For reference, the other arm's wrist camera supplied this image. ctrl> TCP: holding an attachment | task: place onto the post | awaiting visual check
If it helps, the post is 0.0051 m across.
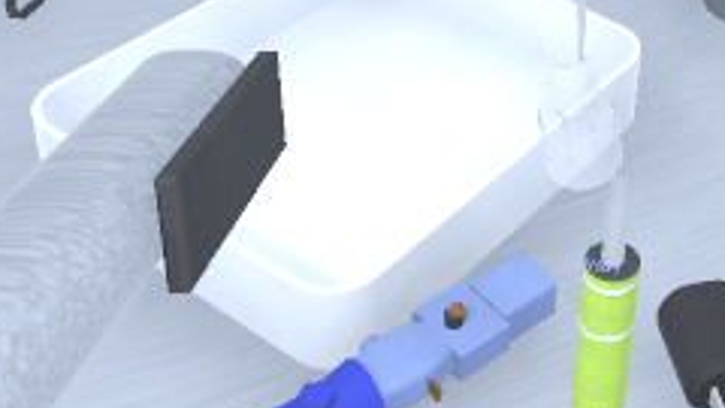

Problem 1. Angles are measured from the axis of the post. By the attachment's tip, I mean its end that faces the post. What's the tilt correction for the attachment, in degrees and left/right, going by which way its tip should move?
10° left
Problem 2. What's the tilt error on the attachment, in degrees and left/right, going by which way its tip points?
10° right
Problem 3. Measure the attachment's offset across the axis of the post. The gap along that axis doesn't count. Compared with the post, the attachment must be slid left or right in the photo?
Right
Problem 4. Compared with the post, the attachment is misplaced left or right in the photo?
Left
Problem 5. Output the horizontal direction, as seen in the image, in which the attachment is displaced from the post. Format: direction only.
left
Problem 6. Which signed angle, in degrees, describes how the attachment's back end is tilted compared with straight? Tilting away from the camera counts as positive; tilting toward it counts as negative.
-2°
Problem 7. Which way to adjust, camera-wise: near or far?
Far.
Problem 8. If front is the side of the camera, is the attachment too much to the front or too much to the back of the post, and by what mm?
Too much to the front, 4.3 mm.
